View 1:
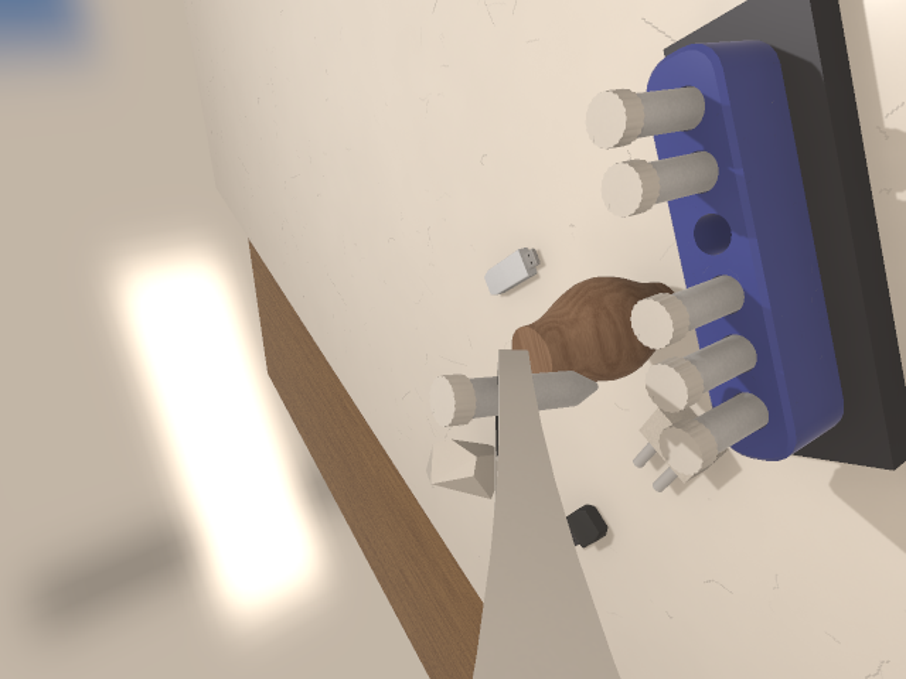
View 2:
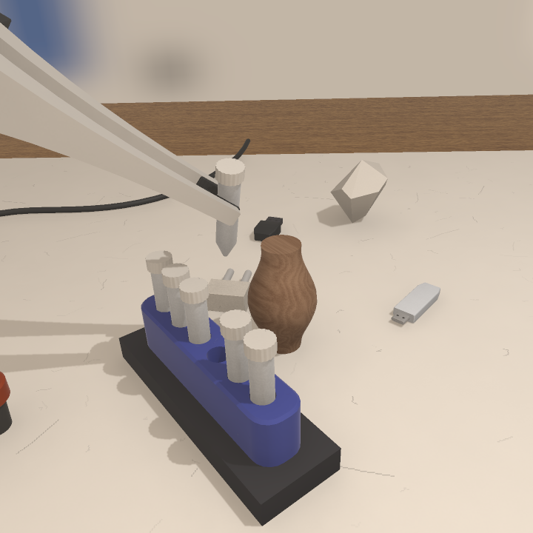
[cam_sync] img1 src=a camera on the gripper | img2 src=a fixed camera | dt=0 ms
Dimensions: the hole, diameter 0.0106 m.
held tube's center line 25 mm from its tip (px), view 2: [227, 213]
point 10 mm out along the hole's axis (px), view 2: [216, 336]
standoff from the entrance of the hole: 24.7 mm
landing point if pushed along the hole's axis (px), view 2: [228, 297]
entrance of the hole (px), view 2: [218, 354]
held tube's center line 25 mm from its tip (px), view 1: [525, 393]
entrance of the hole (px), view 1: [712, 234]
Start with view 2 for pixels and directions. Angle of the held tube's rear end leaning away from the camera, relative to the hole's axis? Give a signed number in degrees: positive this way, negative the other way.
-14
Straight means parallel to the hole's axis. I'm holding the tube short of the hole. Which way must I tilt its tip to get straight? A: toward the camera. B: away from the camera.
A
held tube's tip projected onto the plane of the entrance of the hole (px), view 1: [653, 360]
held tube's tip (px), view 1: [595, 386]
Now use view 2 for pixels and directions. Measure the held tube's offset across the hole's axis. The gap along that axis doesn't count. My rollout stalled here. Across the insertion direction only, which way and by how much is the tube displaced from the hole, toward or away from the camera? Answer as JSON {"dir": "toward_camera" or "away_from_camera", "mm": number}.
{"dir": "away_from_camera", "mm": 43.2}
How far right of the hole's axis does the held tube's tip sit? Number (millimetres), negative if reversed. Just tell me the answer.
7.1
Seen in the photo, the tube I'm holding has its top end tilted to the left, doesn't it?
No
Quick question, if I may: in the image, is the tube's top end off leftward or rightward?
It is off 6° rightward.
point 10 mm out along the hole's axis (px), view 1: [686, 242]
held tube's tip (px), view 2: [225, 254]
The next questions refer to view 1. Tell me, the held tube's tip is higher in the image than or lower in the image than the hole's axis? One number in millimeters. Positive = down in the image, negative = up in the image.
26.6
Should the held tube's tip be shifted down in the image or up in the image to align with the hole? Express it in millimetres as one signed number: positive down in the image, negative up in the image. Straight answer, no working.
-26.6
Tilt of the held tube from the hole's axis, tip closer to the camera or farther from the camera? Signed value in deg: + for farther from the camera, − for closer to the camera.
5
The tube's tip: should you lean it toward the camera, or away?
toward
